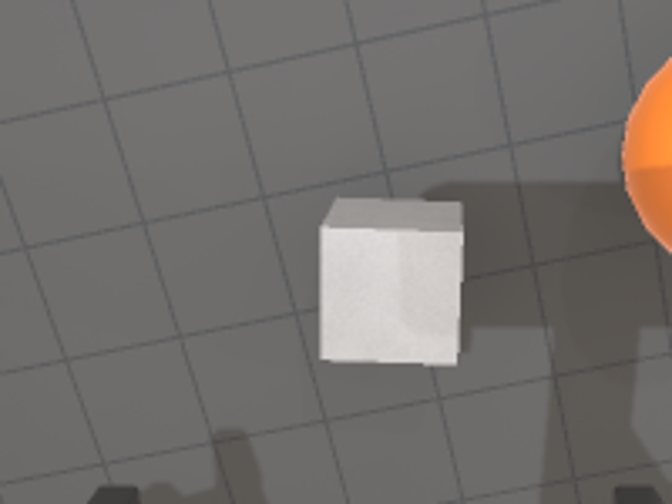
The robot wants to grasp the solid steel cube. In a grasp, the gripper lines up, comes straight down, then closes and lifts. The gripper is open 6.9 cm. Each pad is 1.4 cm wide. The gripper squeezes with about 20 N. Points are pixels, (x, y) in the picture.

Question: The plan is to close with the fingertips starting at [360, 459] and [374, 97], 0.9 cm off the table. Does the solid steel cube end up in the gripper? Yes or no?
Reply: Yes
